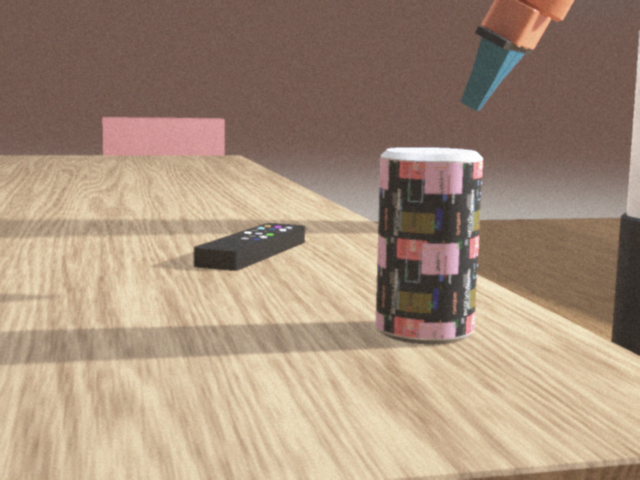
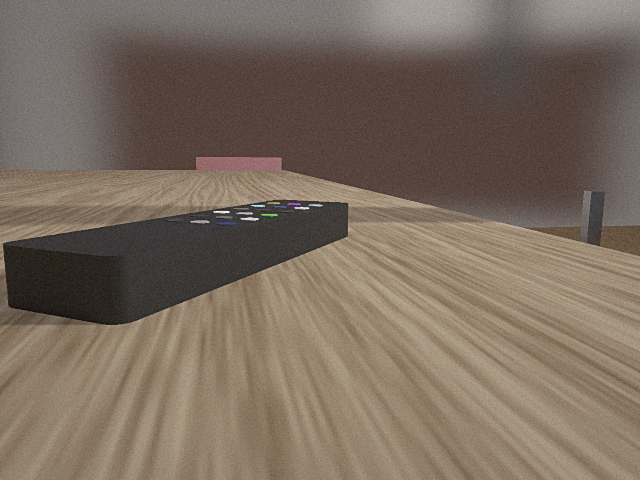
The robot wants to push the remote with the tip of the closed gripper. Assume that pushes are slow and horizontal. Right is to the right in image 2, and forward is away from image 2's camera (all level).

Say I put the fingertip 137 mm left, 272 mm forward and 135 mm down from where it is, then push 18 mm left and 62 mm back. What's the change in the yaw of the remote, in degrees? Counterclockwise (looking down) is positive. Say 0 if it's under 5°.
0
